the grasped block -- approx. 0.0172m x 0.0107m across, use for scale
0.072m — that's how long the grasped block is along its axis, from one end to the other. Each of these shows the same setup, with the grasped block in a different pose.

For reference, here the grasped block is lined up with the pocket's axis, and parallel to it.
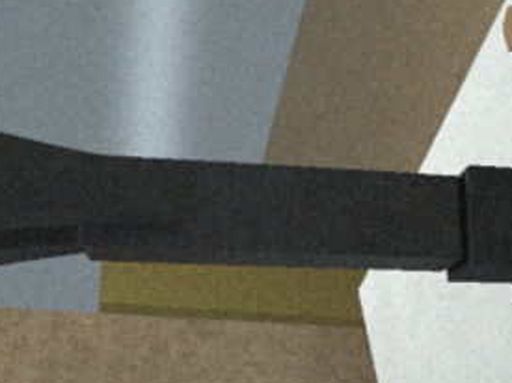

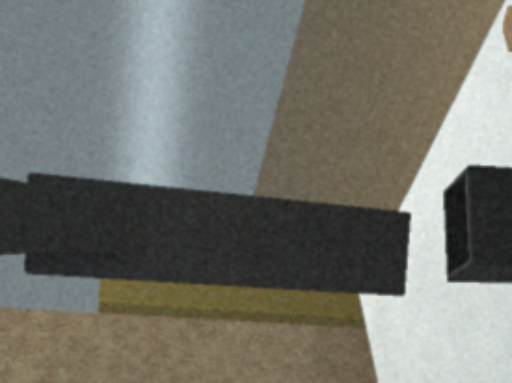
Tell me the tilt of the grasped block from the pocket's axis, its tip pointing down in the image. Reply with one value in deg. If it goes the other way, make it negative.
+2.5

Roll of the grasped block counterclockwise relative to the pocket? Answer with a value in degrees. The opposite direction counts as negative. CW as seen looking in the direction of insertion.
-14.3

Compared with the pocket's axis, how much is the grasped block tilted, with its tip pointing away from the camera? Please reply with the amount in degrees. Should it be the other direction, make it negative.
+8.3
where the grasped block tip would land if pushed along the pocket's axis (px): (445, 256)

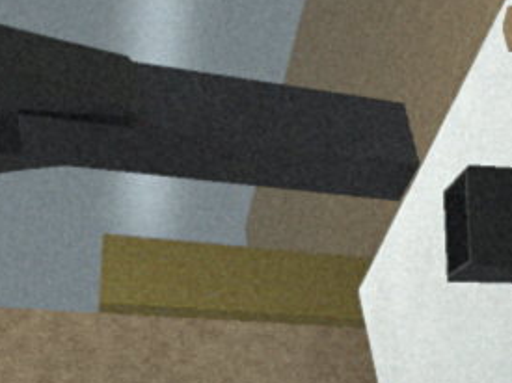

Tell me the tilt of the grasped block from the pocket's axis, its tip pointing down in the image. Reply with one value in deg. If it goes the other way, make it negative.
+3.0

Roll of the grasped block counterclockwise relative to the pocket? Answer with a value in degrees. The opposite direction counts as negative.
+21.8

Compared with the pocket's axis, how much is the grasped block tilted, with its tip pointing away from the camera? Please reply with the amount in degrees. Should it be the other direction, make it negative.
+6.7
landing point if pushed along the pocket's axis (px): (453, 155)

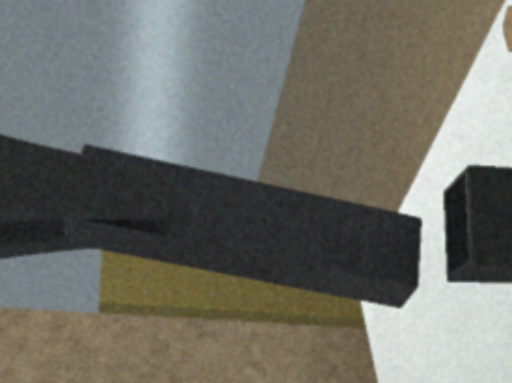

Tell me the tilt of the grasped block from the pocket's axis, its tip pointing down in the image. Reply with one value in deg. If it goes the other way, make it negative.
+9.4

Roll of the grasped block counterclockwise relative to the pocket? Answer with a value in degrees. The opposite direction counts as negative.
+13.6

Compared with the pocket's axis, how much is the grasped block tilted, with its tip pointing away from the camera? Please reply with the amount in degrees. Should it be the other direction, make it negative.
-2.7
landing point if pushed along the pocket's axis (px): (439, 264)

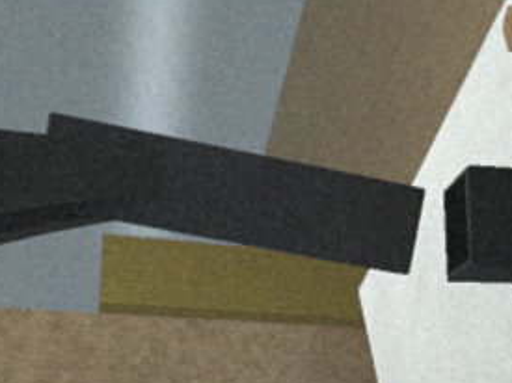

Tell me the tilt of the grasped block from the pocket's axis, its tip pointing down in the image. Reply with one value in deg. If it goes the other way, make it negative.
+8.4

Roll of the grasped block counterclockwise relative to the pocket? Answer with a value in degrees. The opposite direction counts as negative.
-15.5

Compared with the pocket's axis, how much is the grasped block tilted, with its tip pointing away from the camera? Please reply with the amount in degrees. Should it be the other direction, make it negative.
-5.0
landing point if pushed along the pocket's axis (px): (455, 235)

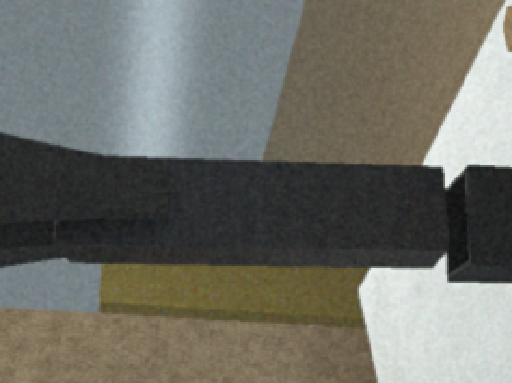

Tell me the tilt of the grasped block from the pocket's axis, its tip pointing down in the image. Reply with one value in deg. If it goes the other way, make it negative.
-1.2

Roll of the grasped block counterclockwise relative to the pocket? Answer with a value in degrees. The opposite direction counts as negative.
+3.6

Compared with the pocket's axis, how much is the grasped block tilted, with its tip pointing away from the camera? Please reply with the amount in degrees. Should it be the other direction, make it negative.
-3.4
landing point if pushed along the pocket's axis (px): (464, 220)

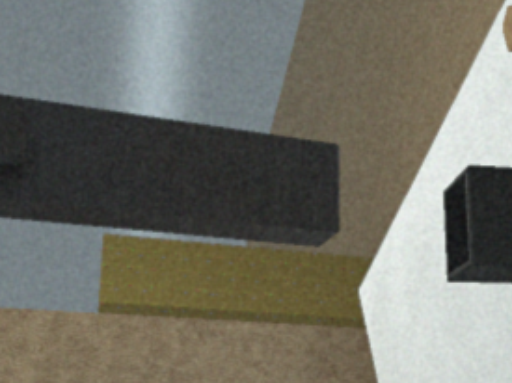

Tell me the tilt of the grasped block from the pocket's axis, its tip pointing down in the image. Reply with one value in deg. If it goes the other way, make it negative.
+3.4

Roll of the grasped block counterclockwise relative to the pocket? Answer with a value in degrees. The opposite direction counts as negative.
-0.9

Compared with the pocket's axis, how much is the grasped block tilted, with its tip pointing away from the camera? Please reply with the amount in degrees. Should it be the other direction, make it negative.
+9.0
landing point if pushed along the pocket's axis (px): (462, 204)

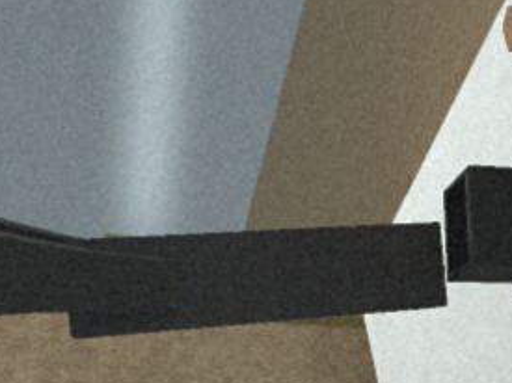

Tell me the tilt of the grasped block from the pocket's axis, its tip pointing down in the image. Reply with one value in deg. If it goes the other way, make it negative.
-5.1

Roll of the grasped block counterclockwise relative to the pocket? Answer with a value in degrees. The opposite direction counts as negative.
-8.1

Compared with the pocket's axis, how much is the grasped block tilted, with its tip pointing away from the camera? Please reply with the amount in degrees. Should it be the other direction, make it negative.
+5.8
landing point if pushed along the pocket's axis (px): (450, 267)
